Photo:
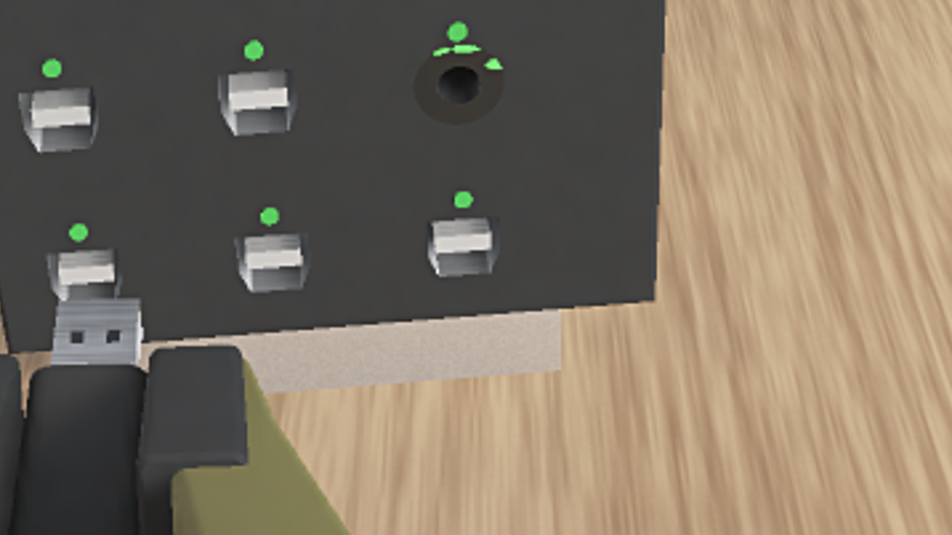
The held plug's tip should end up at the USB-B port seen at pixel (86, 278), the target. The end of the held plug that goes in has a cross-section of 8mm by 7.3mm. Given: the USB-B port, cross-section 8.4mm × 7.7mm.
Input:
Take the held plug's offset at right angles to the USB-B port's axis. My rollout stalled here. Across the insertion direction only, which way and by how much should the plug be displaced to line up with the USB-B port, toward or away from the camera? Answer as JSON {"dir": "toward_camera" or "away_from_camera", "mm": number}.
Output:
{"dir": "away_from_camera", "mm": 13.7}
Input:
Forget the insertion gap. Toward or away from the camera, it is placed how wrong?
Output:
Too much toward the camera
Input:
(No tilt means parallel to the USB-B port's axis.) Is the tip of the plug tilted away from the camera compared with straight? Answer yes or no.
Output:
no
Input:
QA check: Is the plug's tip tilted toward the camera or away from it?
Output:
The tip is tilted 6° toward the camera.
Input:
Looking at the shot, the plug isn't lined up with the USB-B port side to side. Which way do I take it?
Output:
Left
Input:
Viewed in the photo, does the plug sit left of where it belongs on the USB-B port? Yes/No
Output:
No
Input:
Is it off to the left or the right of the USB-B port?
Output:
right
